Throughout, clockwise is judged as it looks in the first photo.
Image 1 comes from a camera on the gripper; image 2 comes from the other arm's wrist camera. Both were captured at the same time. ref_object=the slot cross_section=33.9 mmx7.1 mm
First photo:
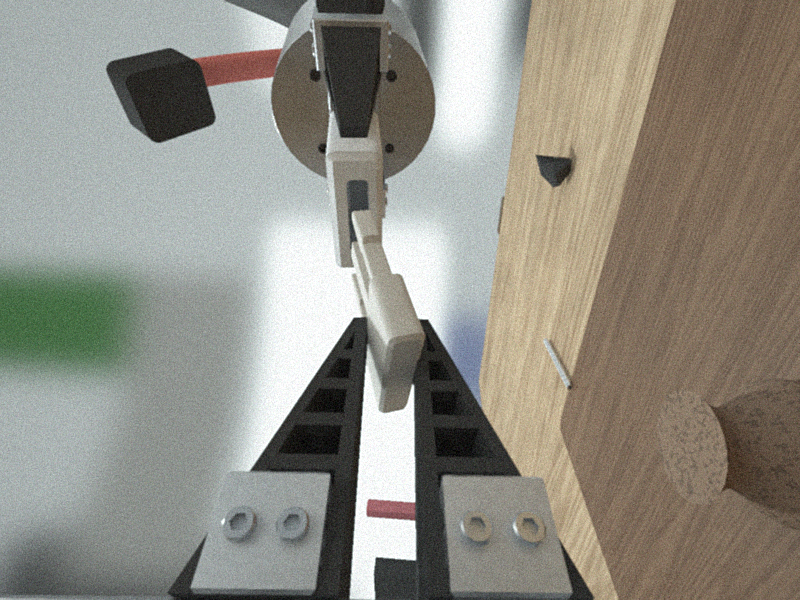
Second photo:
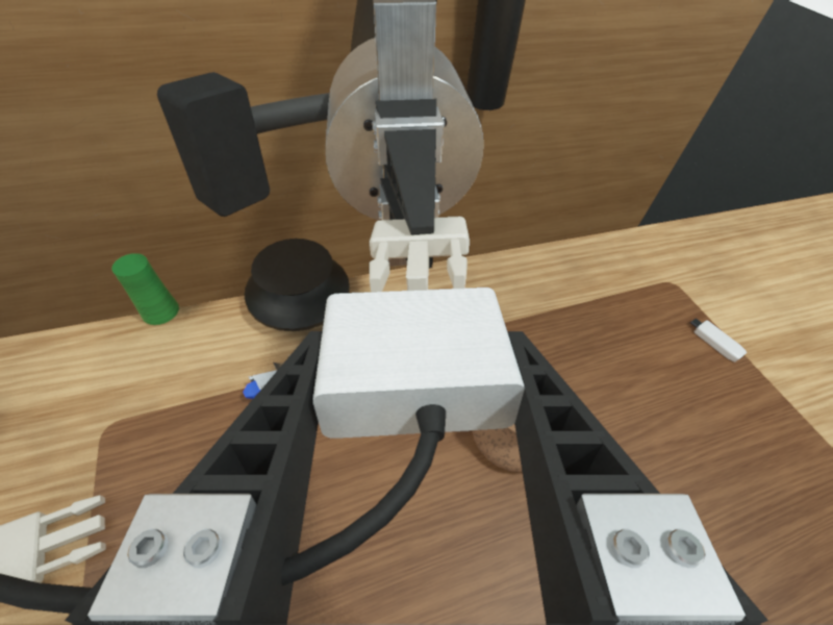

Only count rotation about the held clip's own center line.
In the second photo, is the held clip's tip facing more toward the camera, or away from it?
toward
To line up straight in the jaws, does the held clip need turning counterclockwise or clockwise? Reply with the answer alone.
counterclockwise
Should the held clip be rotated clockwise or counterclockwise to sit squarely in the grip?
counterclockwise
